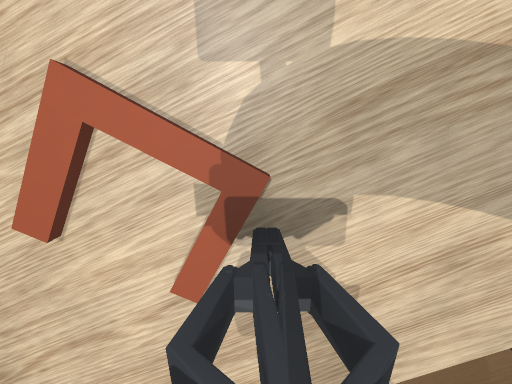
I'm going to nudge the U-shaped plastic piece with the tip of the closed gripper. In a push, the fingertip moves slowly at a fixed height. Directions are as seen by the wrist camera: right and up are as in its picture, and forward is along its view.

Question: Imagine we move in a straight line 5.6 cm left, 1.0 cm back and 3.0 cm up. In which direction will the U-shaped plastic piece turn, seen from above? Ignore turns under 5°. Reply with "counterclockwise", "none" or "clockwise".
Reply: none

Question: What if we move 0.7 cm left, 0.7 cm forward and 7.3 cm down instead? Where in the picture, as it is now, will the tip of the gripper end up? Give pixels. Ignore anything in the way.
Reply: (256, 334)

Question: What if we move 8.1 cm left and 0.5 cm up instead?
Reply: (157, 234)
